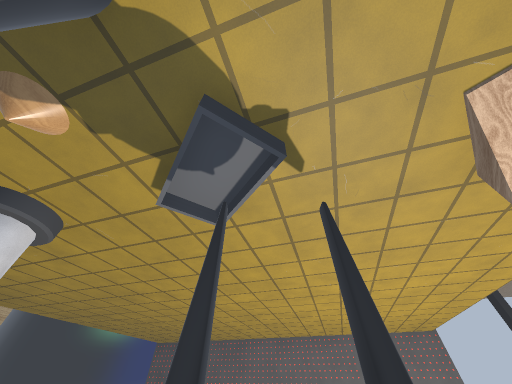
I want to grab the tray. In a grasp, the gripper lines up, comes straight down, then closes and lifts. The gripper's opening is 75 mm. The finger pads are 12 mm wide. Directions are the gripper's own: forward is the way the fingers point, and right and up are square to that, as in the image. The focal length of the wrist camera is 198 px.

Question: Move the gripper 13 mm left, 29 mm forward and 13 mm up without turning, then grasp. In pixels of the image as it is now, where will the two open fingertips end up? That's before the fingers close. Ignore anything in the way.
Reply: (214, 170) and (301, 170)

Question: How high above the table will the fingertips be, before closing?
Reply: 7 mm

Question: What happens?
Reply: It's held firmly, and lifts cleanly.

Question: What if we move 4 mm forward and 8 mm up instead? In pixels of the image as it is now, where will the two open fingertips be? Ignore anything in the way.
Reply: (226, 195) and (321, 195)

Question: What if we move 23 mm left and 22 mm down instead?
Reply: (204, 221) and (289, 221)

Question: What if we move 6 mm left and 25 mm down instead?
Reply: (223, 223) and (306, 224)
